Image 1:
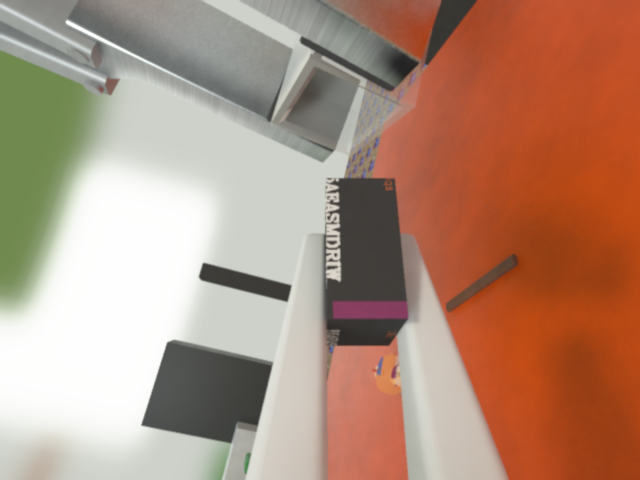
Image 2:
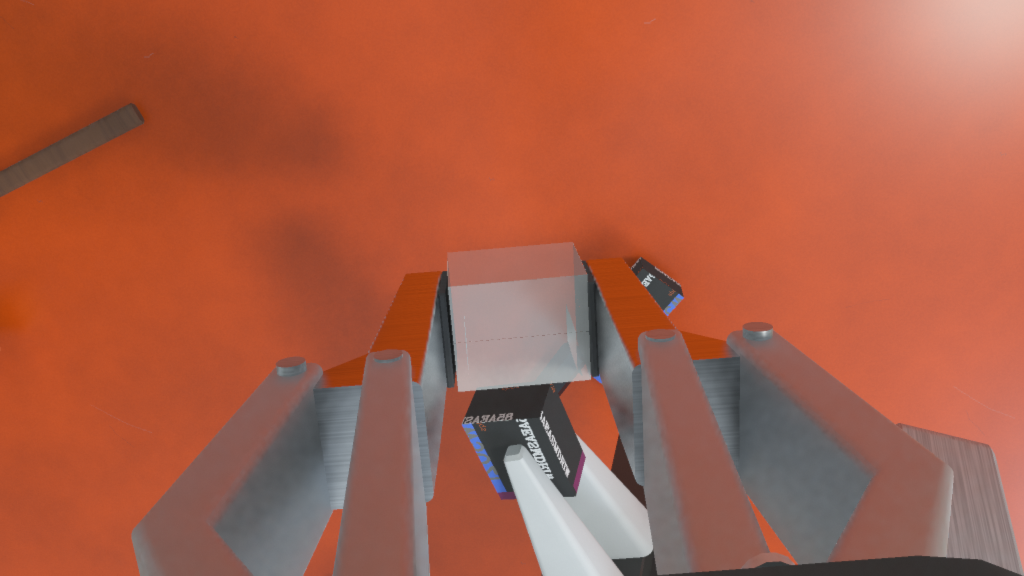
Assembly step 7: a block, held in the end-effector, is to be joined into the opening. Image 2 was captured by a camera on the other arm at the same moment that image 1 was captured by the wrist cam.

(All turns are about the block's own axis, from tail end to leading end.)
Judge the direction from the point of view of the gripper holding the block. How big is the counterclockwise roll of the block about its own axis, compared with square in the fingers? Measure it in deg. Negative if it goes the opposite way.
0
